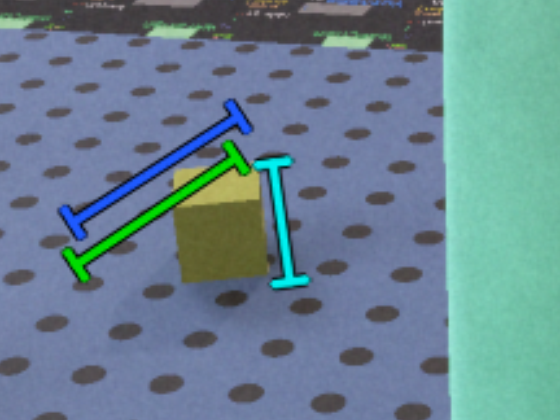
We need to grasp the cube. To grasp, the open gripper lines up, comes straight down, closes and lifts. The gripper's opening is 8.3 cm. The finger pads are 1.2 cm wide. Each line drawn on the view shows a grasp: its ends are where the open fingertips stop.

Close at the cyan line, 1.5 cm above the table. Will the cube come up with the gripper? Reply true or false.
false
